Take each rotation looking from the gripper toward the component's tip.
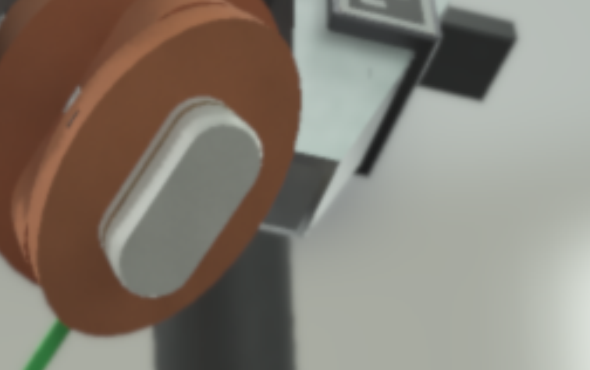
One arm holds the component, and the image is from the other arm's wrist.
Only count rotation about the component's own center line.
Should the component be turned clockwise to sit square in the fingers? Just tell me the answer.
yes
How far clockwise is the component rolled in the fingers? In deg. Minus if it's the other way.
-20
